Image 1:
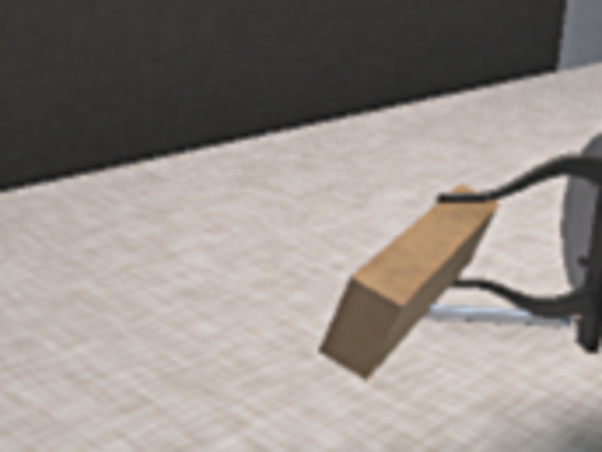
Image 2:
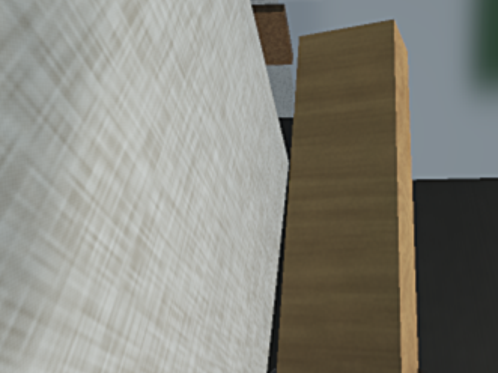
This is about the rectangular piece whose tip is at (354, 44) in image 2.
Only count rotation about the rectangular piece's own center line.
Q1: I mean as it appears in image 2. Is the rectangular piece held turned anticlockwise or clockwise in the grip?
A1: anticlockwise

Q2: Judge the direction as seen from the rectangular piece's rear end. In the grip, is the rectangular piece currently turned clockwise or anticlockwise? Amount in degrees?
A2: anticlockwise, 18 deg

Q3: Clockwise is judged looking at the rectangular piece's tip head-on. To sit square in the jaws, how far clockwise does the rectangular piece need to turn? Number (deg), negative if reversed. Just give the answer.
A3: -18
